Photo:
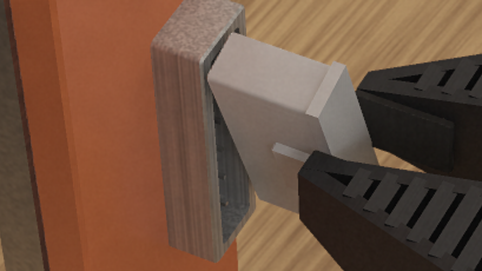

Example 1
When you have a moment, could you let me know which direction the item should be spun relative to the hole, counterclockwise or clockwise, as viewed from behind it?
Clockwise
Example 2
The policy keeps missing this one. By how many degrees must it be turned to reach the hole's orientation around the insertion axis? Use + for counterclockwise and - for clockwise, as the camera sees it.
-18°
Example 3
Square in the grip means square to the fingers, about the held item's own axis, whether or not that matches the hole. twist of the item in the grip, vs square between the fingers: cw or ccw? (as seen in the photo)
ccw
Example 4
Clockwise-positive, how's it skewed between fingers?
-18°
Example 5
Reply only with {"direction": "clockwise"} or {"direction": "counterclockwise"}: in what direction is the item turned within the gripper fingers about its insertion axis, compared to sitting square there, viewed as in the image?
{"direction": "counterclockwise"}
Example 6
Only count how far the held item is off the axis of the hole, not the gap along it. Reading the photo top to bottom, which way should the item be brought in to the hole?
Toward the bottom
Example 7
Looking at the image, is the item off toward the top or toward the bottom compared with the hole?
It's off toward the top of the image.
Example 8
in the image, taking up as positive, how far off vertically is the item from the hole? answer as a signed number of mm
+4 mm
